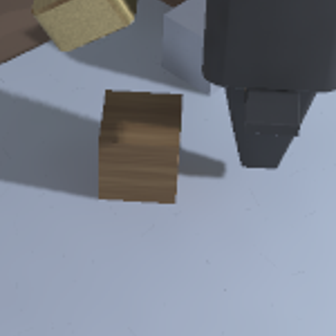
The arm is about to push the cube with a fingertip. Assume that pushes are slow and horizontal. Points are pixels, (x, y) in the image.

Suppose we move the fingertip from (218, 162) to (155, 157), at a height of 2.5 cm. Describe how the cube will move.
It slides, and turns clockwise by about 30° (seen from above).
